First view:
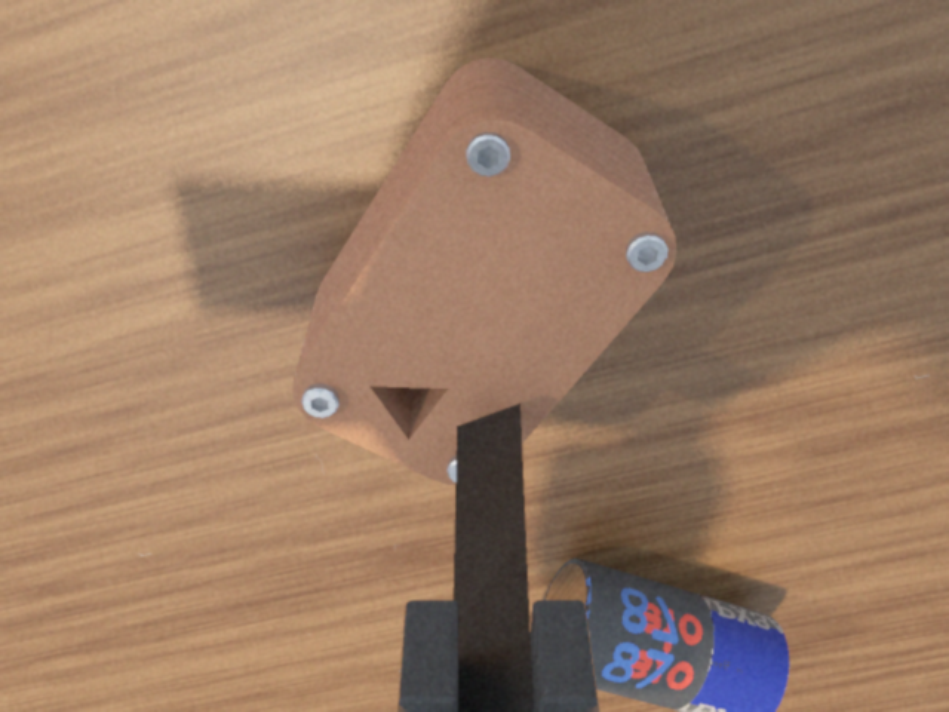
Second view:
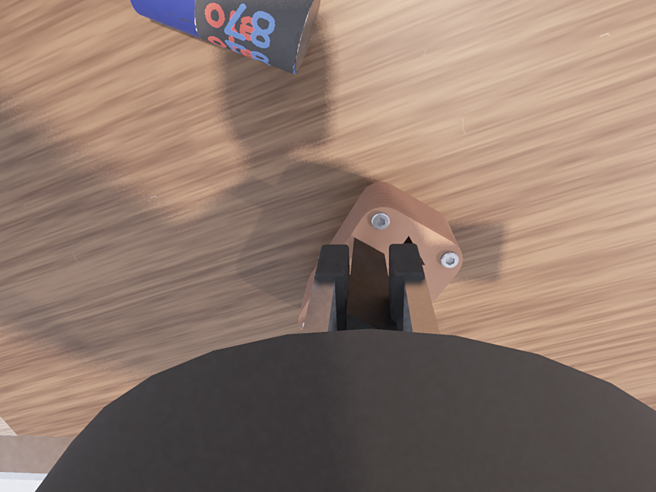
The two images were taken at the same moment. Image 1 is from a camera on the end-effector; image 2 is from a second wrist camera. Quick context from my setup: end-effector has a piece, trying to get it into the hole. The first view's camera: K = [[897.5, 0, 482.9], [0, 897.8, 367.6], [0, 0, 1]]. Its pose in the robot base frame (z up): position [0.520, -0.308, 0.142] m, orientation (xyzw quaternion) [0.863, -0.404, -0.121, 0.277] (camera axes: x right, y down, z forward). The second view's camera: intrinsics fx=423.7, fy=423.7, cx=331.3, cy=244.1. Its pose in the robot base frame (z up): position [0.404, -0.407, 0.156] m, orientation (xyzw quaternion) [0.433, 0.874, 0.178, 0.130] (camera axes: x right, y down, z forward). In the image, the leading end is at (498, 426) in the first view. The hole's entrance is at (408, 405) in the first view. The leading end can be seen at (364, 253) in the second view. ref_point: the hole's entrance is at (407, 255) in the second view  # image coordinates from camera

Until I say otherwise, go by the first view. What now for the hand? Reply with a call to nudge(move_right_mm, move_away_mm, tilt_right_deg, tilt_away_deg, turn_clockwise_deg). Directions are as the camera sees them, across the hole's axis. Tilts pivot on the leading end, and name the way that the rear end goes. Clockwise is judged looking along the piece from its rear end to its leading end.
nudge(-14.4, -1.7, 0, -11, 32)
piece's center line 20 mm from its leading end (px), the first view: (500, 532)
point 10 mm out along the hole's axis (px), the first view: (405, 445)
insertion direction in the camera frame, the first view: [-0.01, -0.58, 0.82]
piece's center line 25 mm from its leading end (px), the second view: (364, 278)
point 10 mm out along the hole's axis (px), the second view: (410, 269)
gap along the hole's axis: 2.8 mm
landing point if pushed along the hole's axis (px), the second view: (364, 250)
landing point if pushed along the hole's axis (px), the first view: (497, 415)
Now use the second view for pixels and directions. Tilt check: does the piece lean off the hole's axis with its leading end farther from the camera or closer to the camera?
farther
